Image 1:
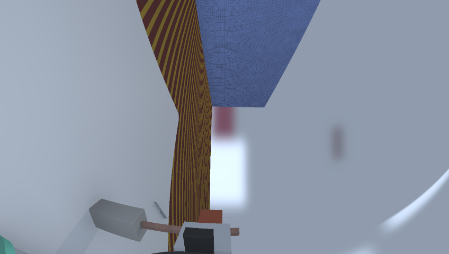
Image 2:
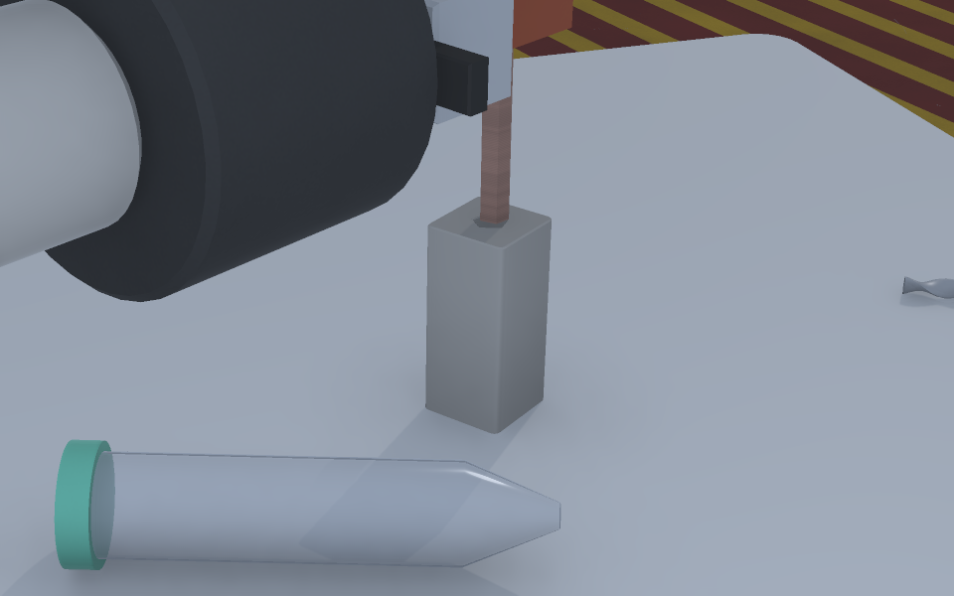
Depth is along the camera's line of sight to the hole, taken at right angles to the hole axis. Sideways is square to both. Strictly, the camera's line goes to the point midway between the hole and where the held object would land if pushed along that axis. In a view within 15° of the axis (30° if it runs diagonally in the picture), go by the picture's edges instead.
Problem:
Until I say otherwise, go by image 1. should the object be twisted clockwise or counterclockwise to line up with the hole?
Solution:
counterclockwise
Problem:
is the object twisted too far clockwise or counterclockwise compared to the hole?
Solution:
clockwise
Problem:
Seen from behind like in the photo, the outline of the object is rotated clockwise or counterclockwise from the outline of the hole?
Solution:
clockwise
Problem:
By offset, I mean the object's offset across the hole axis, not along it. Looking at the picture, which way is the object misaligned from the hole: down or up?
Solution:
Up
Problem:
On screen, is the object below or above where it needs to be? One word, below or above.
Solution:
above
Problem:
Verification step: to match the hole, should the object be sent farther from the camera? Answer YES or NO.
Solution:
NO
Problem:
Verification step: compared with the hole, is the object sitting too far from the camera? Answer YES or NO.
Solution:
YES
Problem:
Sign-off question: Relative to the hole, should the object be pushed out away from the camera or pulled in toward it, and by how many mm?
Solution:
In toward the camera, 1.1 mm
